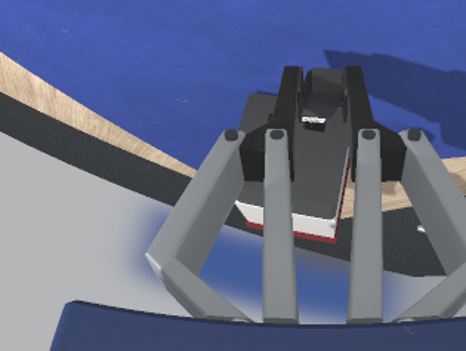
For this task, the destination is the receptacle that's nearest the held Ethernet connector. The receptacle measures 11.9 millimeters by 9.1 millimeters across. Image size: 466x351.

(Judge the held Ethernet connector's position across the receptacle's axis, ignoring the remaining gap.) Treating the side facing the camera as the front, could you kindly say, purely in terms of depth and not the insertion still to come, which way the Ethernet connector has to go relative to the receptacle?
Toward the back
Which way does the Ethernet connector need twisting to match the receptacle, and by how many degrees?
Clockwise, 10°
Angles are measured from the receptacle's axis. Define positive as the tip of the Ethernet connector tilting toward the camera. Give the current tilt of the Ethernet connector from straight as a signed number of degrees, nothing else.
-6
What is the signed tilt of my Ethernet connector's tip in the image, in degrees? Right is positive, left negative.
-10°
